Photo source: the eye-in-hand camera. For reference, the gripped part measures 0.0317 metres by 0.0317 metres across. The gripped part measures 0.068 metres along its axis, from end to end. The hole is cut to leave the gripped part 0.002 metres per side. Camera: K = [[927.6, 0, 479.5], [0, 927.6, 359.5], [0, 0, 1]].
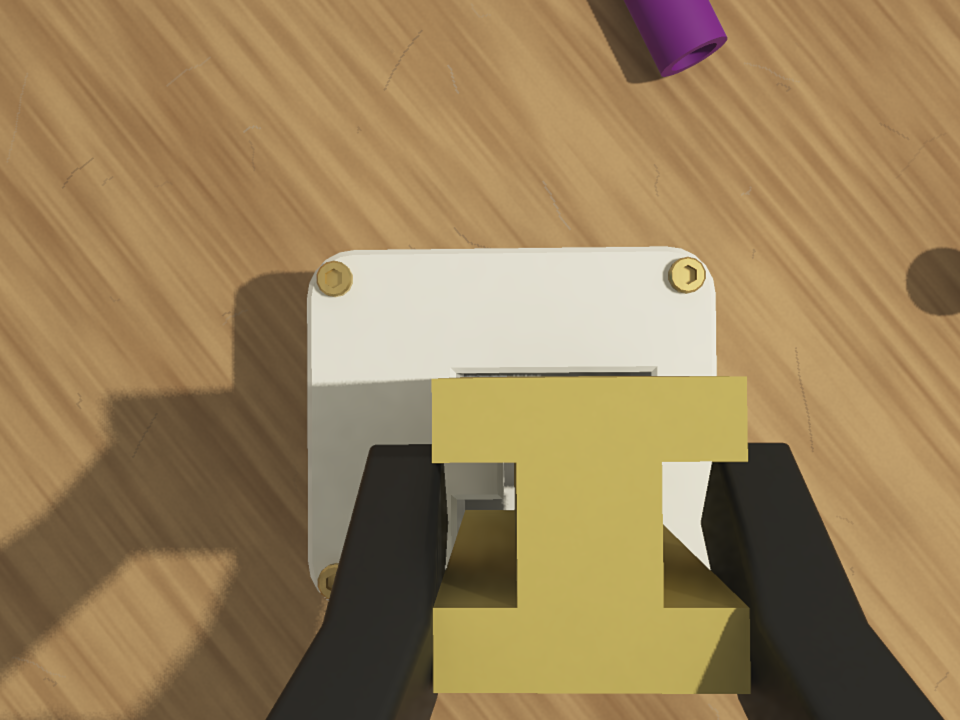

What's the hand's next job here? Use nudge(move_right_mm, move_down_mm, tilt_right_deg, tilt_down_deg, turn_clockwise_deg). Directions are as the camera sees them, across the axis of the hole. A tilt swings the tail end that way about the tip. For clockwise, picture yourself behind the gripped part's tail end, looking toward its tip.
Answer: nudge(0.0, 1.3, 0, 0, 0)
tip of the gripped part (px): (556, 467)
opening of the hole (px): (554, 470)
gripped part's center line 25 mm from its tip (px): (564, 484)
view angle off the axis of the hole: 6 deg
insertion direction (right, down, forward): [0.03, 0.02, 1.00]
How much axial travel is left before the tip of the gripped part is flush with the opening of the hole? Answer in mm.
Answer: Hard to tell when looking along the axis: probably 5 to 23 mm. A side view would help.
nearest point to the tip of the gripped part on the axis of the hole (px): (556, 474)
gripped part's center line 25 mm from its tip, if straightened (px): (564, 484)
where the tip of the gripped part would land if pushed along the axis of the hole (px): (554, 463)
